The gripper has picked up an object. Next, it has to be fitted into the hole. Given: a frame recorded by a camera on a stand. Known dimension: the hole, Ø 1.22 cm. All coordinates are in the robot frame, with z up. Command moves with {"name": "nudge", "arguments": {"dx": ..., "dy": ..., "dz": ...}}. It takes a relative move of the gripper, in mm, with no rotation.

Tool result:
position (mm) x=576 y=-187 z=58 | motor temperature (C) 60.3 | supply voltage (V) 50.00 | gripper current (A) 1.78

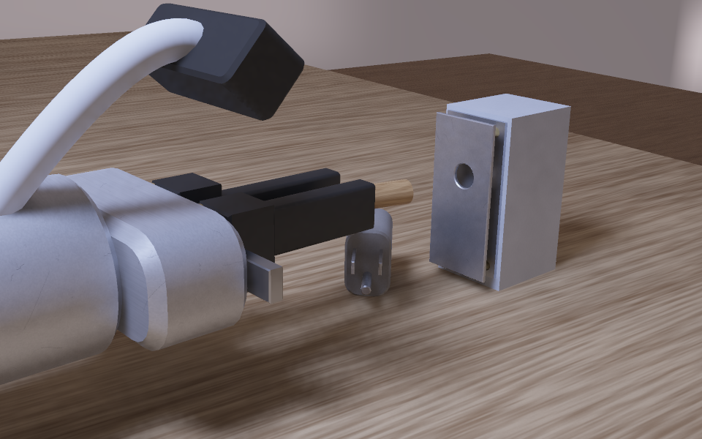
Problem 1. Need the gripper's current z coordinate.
58
